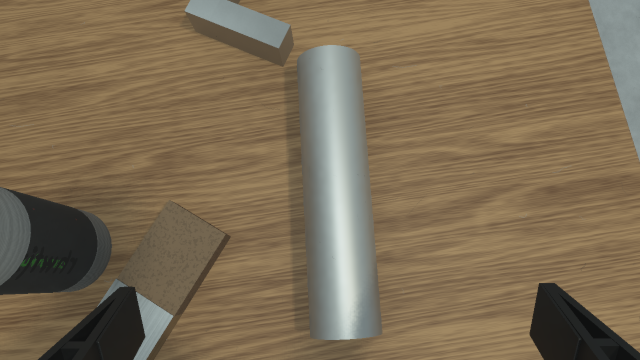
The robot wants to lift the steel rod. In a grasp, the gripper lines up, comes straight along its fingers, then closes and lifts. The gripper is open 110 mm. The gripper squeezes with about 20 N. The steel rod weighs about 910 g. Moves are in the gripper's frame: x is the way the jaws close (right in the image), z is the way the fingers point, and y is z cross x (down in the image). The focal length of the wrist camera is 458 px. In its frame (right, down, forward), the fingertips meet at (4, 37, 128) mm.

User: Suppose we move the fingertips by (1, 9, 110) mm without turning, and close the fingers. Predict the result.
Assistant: It's held firmly, and lifts cleanly.

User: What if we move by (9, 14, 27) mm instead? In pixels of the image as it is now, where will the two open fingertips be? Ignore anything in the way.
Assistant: (201, 295) and (521, 292)

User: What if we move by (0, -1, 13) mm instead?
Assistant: (155, 281) and (516, 277)

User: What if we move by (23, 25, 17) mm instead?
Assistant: (240, 339) and (572, 337)

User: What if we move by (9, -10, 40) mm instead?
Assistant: (203, 217) and (517, 213)

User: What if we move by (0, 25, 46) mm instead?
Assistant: (195, 287) and (475, 285)

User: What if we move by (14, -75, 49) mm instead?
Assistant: (200, 22) and (550, 13)

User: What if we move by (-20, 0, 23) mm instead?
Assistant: (106, 267) and (441, 264)

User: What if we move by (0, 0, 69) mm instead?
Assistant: (203, 205) and (465, 202)
